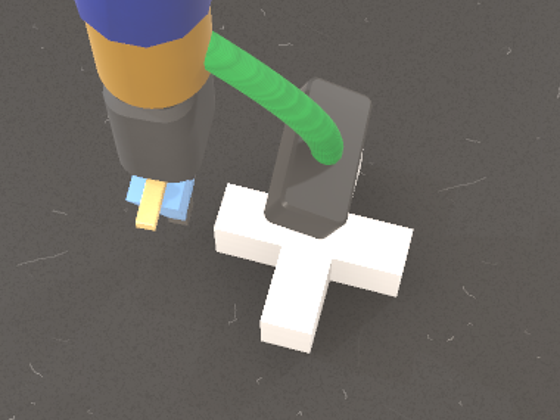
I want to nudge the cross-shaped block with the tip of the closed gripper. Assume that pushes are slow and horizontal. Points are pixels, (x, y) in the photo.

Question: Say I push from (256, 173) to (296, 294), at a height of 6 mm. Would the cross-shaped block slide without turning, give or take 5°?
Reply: No.

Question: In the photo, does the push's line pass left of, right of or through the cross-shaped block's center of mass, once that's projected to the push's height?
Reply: Left of it

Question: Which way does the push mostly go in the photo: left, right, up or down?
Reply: down
